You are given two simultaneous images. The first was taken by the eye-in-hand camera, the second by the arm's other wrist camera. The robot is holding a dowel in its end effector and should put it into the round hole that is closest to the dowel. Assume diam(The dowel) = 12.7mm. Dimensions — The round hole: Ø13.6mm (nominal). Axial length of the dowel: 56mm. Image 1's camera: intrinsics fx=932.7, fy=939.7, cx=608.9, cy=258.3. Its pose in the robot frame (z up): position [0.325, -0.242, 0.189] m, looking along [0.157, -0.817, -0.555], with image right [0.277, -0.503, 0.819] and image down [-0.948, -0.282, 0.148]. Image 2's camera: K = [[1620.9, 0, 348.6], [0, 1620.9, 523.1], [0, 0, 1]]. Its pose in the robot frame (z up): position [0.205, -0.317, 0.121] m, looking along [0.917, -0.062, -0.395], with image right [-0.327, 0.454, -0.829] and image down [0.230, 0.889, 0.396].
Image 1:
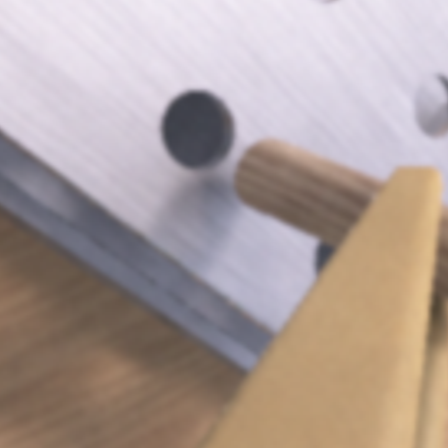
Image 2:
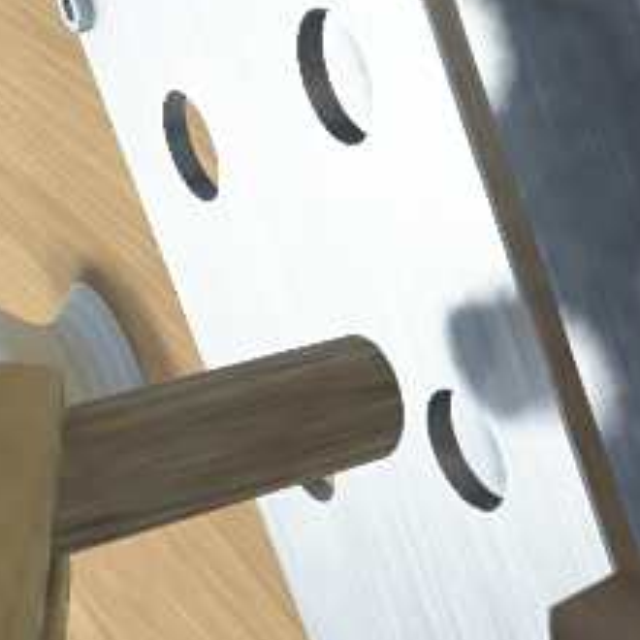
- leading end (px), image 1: (266, 174)
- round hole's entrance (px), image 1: (199, 130)
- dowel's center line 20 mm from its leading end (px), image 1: (346, 208)
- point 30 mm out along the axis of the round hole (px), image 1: (314, 144)
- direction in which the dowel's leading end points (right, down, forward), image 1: [-0.81, -0.31, 0.49]
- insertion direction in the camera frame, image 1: [-0.82, -0.15, 0.55]
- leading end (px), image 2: (365, 397)
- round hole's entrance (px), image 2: (465, 450)
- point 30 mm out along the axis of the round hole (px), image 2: (211, 570)
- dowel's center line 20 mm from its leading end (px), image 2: (189, 446)
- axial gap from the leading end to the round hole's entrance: 9.0 mm
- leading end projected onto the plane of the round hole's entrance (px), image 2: (439, 364)
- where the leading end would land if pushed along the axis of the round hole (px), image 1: (234, 169)
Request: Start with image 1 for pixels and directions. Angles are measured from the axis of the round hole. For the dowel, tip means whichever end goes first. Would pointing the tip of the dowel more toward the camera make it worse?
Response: Yes
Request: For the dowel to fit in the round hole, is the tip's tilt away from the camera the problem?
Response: No
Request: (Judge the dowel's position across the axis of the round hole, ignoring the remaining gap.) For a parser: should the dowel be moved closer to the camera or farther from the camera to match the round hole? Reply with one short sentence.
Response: It should be moved closer to the camera.
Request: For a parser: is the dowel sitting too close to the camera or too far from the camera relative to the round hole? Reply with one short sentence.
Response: It is too far from the camera.
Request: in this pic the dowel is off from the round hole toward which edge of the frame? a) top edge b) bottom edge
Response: b
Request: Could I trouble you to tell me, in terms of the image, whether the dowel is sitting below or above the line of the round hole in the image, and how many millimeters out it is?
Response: Below, 5.7 mm
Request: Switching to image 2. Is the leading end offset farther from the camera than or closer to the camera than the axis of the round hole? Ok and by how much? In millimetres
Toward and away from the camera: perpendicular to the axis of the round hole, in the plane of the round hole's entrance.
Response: 2.7 mm closer
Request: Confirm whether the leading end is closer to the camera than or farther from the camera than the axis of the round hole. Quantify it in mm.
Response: 2.7 mm closer
